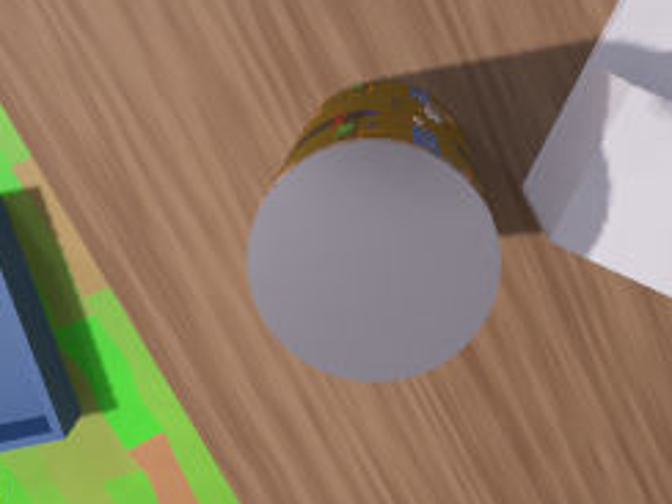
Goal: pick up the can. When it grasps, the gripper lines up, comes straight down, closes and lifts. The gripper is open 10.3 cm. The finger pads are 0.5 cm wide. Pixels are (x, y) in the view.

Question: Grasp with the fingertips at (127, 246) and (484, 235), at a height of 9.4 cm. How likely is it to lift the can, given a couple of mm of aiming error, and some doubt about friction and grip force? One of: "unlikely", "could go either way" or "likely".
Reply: could go either way
